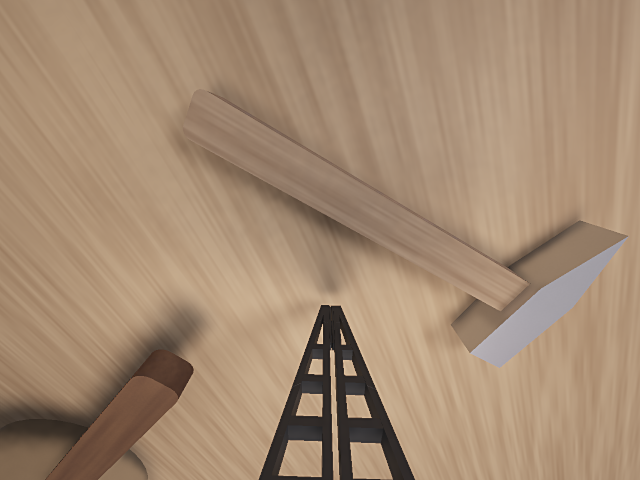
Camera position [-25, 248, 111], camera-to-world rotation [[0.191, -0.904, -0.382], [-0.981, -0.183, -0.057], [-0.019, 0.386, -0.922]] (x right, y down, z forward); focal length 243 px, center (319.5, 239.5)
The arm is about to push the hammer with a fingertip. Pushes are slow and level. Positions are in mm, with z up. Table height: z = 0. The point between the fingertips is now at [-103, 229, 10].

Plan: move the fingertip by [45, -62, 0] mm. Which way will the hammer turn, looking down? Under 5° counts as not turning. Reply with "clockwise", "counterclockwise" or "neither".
clockwise

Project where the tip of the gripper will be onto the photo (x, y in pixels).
[484, 252]

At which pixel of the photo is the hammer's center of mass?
[502, 294]

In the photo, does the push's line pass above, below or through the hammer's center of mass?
Above it
